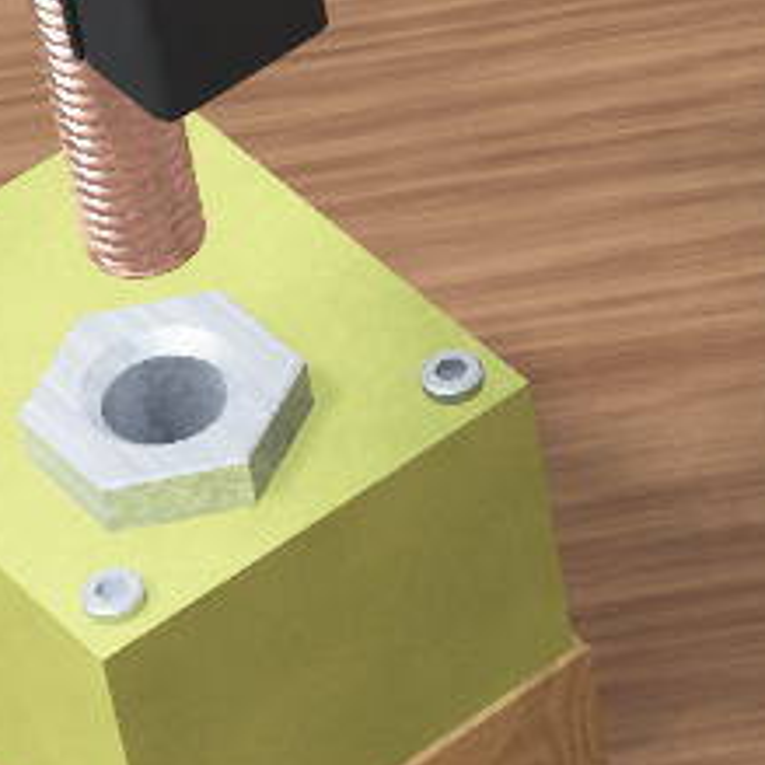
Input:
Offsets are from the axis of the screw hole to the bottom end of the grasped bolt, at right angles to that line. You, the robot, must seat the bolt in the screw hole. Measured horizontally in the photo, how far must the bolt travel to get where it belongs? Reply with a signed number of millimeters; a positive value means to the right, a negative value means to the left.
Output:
-2 mm

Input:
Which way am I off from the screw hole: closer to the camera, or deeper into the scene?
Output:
Closer to the camera.

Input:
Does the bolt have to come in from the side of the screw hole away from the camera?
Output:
No
